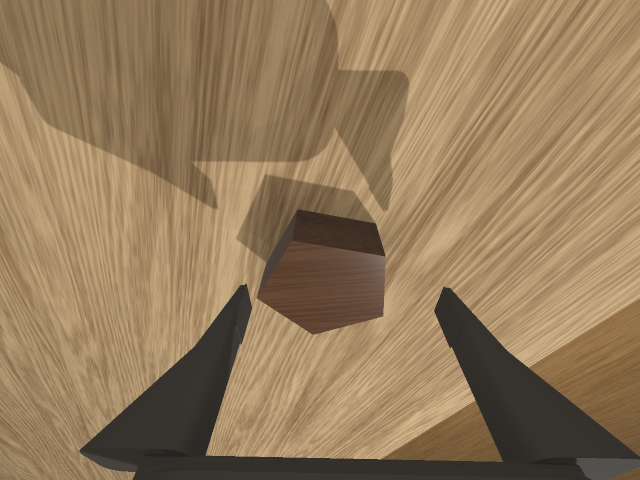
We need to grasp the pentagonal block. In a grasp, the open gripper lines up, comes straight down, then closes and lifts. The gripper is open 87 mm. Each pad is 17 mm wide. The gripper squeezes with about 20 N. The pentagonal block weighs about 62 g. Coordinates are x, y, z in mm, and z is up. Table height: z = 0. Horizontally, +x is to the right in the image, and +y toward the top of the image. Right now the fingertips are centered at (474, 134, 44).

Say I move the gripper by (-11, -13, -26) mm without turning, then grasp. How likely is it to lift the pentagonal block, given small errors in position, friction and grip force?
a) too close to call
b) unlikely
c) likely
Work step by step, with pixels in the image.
Open fingertips: (244, 276) and (396, 278)
Their height above the table: 18 mm
Way in: clear.
The fingers overlap it by 12 mm from their tips.
Width at the pads: 69 mm
Once gripped, the pads press on it head-on.
Weight: about 62 g
Center of mass: (325, 274), 3 mm horizontally from the middle of where it's gripped
The pads can hold that.
Answer: c

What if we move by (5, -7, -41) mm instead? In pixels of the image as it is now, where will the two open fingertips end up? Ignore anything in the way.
(275, 253) and (419, 255)

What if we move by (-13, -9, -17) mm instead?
(235, 283) and (398, 285)

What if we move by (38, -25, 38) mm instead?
(330, 411) and (551, 416)
